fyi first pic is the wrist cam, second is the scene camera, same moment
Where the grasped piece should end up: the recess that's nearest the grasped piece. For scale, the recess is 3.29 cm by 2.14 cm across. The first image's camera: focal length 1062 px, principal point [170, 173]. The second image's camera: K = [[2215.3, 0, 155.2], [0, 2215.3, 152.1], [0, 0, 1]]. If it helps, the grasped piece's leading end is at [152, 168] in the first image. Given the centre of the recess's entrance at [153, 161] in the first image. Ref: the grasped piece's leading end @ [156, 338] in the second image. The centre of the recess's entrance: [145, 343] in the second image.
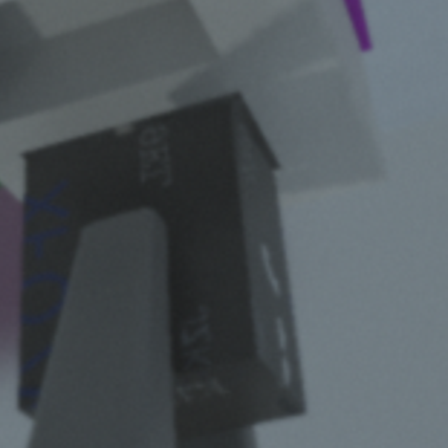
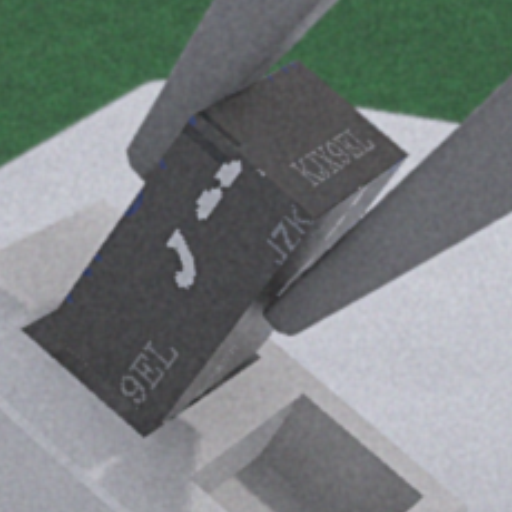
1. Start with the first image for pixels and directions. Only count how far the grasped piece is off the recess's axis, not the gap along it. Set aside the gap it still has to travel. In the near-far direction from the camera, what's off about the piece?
It's too near the camera.
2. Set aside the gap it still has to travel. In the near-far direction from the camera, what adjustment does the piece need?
Move it farther from the camera.
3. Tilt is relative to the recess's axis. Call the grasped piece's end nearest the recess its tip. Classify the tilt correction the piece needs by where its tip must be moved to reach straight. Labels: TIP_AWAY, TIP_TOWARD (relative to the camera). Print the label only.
TIP_TOWARD
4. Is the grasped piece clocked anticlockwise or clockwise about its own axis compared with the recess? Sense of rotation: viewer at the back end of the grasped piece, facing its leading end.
Anticlockwise
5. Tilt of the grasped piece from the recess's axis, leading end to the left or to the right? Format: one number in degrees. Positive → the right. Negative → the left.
1
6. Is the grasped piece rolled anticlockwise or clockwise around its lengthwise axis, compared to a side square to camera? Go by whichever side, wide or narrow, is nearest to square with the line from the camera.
Anticlockwise
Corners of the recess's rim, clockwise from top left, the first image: [18, 153], [239, 90], [281, 168], [81, 220]
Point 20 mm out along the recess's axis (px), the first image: [164, 284]
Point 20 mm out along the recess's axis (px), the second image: [217, 233]
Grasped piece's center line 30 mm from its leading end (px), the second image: [276, 175]
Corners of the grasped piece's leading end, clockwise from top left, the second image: [44, 326], [155, 256], [259, 349], [157, 429]
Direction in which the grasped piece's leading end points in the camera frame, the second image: [-0.50, 0.72, 0.48]
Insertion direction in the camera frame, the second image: [-0.46, 0.75, 0.47]
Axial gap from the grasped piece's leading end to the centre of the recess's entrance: 2 mm
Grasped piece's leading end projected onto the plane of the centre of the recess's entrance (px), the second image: [150, 347]
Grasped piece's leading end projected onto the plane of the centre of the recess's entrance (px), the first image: [151, 158]
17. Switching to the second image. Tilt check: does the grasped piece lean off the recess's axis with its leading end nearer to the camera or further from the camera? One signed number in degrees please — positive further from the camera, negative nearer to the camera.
0
